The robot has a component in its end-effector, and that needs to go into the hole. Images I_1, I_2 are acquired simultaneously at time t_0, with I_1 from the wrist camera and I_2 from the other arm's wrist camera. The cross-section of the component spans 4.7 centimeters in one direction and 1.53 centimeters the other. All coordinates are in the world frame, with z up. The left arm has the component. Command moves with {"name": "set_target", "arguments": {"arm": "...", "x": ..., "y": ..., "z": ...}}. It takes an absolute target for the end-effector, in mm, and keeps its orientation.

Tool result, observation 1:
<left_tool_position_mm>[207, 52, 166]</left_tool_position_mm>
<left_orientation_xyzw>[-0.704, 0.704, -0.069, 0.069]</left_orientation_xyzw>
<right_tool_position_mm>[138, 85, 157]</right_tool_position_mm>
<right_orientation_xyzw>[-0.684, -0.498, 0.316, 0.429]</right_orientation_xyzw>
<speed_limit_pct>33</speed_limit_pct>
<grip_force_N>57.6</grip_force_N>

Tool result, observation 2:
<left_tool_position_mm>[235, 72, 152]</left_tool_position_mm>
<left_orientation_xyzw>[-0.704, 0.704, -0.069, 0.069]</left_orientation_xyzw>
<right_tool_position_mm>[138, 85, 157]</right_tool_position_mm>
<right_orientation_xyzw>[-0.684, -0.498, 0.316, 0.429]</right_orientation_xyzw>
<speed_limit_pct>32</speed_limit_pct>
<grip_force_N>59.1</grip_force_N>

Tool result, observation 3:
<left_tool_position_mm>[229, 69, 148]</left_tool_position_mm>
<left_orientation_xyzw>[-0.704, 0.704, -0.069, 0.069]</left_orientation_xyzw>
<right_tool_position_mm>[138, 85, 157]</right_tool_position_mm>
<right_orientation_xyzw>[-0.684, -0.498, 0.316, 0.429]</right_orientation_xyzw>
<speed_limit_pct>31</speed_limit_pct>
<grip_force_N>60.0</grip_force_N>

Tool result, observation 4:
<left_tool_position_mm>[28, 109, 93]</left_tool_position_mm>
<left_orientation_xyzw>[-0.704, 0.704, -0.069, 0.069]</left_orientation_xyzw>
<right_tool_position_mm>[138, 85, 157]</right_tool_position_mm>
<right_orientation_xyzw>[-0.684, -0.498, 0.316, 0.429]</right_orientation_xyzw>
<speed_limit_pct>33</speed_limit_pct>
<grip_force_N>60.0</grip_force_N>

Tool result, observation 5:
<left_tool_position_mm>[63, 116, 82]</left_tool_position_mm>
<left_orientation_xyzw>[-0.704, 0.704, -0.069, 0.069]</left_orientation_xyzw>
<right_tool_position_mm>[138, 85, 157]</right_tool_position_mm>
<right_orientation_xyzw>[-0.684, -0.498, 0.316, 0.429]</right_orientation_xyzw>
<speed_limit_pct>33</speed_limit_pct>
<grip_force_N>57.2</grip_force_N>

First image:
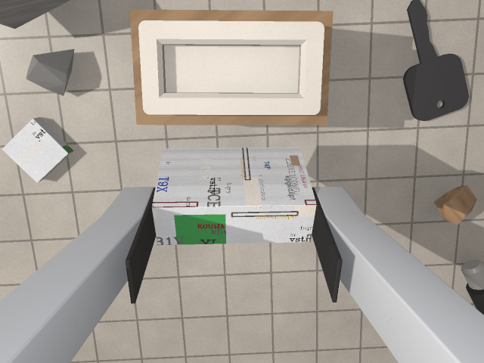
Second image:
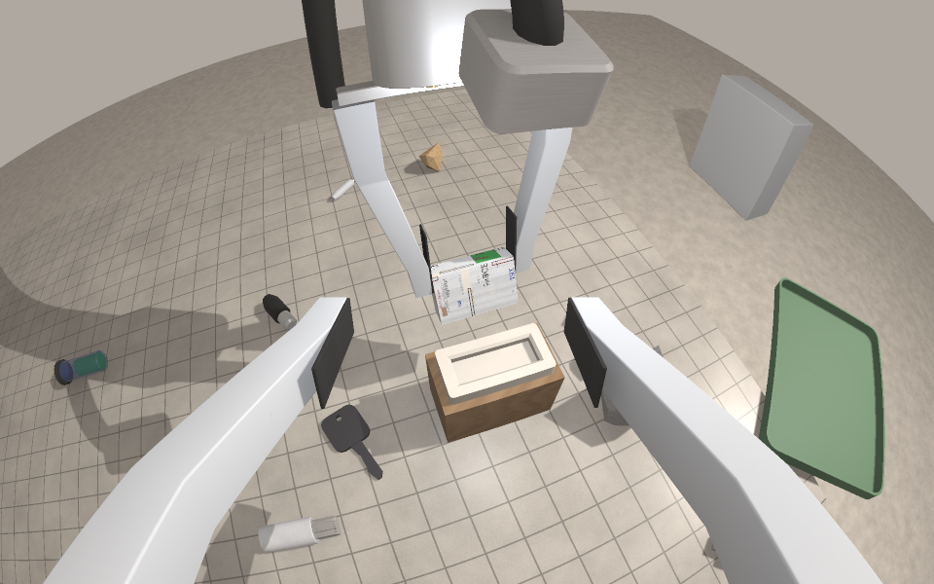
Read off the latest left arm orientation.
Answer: [-0.704, 0.704, -0.069, 0.069]

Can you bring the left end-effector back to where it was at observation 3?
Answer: {"name": "set_target", "arguments": {"arm": "left", "x": 229, "y": 69, "z": 148}}

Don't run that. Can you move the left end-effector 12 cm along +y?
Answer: {"name": "set_target", "arguments": {"arm": "left", "x": 63, "y": 236, "z": 82}}

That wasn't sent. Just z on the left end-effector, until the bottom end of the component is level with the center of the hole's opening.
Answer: {"name": "set_target", "arguments": {"arm": "left", "x": 63, "y": 116, "z": 76}}
